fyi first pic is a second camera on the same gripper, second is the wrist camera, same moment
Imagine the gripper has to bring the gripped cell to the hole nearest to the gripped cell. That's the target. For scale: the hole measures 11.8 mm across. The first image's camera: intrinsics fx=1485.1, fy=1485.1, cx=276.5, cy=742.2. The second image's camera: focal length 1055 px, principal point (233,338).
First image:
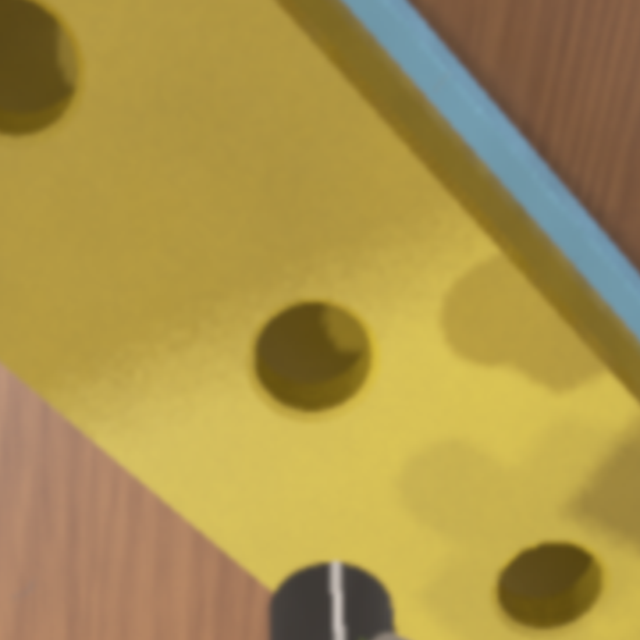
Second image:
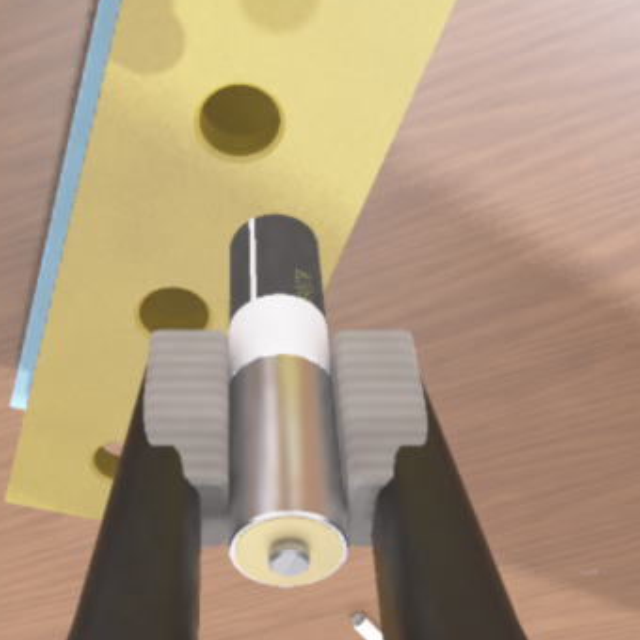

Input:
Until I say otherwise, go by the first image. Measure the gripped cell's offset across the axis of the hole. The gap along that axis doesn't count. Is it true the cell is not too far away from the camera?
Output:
No
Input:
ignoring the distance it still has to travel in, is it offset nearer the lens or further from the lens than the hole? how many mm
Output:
further from the lens, 5.4 mm
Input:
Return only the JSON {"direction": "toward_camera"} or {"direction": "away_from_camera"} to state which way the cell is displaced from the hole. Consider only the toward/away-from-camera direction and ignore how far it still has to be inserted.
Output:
{"direction": "away_from_camera"}
